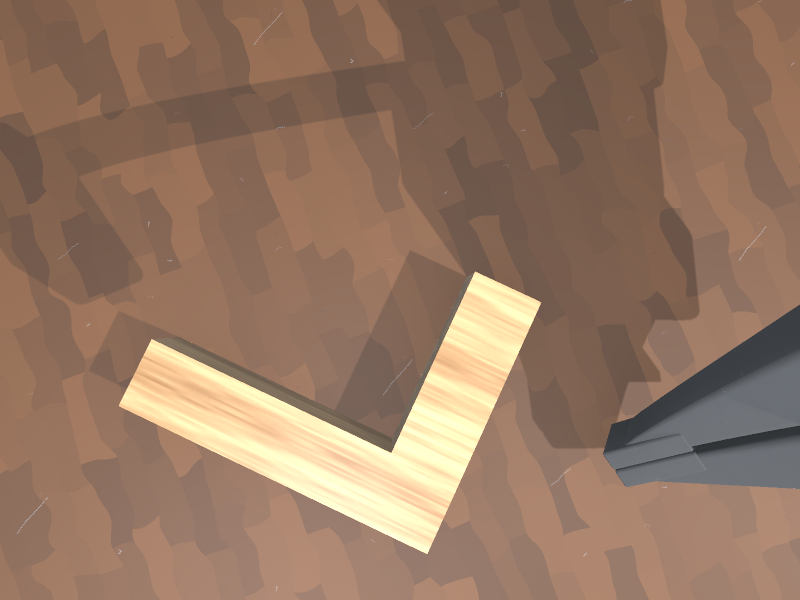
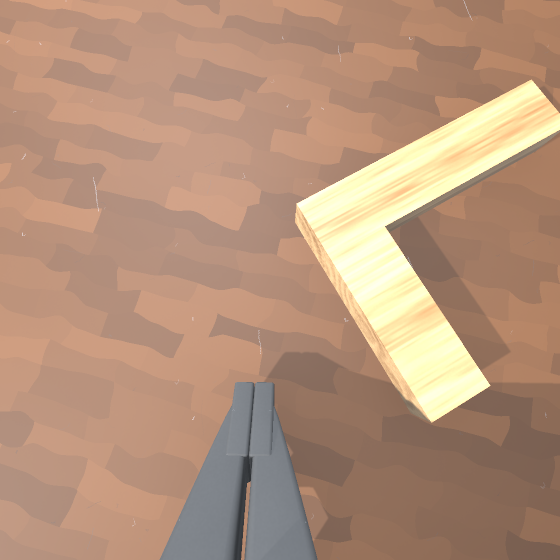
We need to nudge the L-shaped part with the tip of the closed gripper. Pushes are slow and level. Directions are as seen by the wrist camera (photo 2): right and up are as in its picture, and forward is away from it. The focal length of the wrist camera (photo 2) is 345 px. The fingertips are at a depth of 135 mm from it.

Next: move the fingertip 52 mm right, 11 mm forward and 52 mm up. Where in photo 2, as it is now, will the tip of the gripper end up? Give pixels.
(380, 265)

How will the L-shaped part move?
It slides along with almost no turn.
